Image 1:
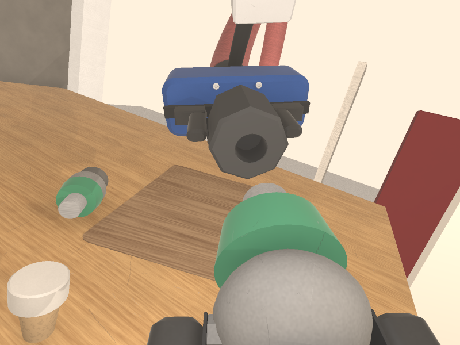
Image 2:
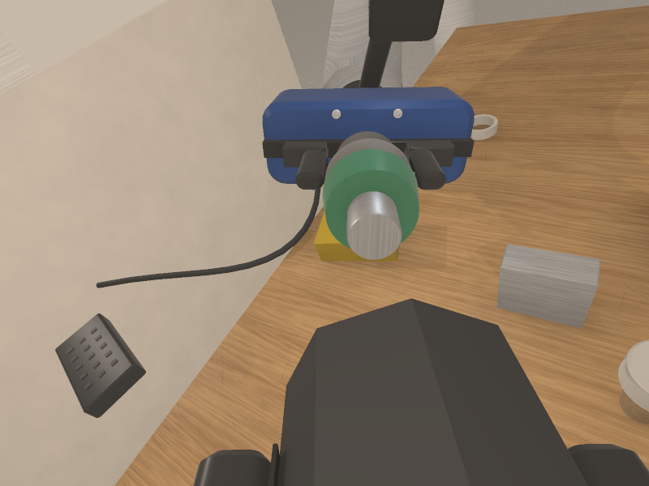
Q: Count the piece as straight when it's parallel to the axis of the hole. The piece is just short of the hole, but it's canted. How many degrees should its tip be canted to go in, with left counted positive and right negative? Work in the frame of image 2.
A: -4°
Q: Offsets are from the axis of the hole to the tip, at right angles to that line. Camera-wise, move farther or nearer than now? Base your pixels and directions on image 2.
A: Farther
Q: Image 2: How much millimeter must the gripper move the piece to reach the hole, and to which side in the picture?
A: 3 mm to the left
